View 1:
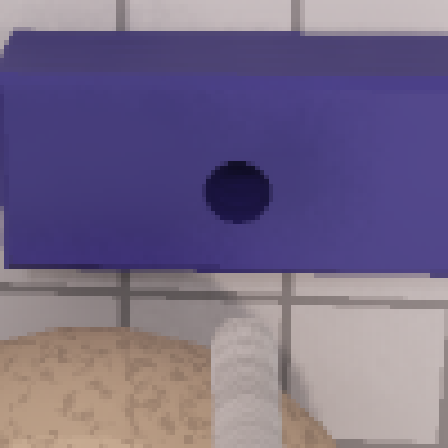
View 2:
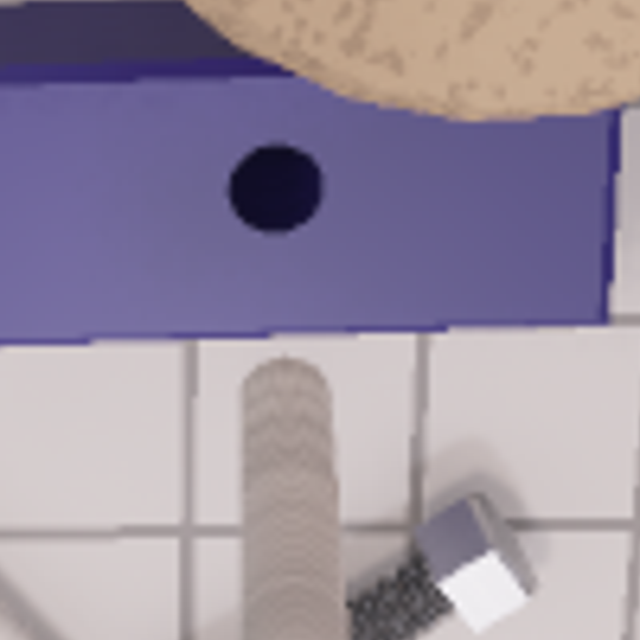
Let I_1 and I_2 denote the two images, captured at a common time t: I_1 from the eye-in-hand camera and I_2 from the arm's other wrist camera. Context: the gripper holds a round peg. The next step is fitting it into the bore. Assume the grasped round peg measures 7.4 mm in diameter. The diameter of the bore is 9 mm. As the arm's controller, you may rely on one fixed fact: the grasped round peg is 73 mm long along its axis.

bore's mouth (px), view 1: (237, 192)
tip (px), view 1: (243, 346)
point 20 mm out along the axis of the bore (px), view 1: (230, 256)
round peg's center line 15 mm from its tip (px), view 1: (246, 411)
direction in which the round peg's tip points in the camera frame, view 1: [0.03, -0.44, 0.90]
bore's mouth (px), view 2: (276, 189)
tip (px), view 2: (285, 398)
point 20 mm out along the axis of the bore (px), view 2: (294, 279)
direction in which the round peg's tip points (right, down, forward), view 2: [0.03, -0.44, 0.90]
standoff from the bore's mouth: 43.1 mm
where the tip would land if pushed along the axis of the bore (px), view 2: (247, 185)
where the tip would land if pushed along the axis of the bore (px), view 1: (258, 195)
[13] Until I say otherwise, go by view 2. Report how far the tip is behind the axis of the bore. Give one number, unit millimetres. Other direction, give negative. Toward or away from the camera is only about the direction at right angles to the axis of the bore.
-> -0.9
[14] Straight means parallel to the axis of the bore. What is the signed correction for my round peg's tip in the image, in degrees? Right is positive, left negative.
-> -3.5°
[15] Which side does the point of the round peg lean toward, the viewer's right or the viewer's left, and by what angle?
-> The viewer's right, 3.5°
